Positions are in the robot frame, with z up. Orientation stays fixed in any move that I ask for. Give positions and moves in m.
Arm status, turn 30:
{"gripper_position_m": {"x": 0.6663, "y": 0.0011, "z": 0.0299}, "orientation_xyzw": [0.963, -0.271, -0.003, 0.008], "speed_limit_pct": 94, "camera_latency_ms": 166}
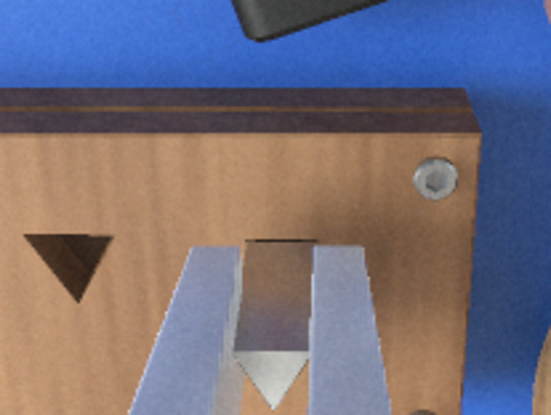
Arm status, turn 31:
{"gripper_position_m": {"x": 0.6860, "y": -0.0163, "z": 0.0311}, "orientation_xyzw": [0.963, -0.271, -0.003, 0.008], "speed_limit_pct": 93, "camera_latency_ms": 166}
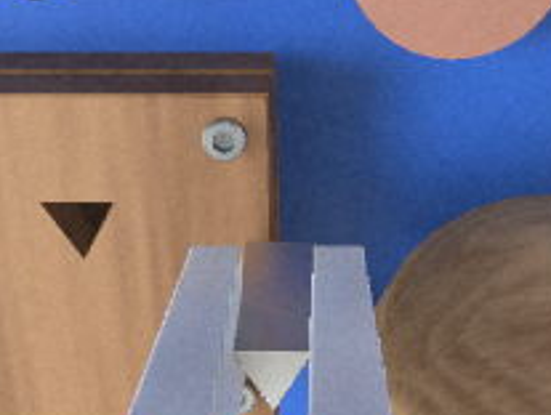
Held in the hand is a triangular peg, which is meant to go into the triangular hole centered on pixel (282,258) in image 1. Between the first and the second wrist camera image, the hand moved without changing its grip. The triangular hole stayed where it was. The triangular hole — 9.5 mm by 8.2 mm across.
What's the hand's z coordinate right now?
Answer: 0.0311 m
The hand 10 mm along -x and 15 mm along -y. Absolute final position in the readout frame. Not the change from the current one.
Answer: {"x": 0.6760, "y": -0.0313, "z": 0.0311}
